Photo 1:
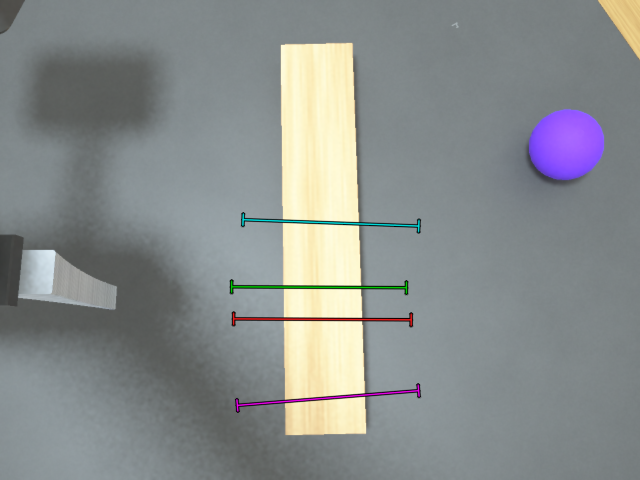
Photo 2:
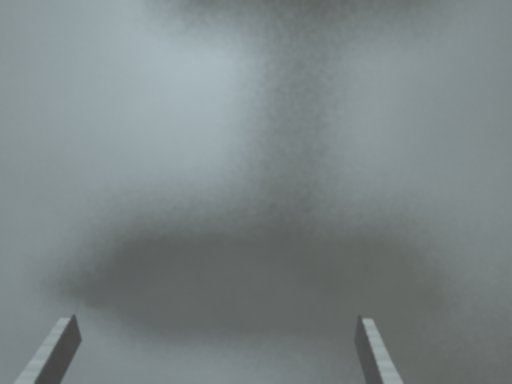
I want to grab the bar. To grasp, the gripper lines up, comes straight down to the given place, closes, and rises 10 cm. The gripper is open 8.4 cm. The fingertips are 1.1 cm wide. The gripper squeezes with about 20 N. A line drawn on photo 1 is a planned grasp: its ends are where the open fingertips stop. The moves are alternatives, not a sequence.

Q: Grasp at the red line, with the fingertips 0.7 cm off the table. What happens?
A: It's held firmly, and lifts cleanly.

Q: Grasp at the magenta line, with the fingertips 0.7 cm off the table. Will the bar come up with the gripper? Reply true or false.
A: true

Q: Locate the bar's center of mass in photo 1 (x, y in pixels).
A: (320, 230)
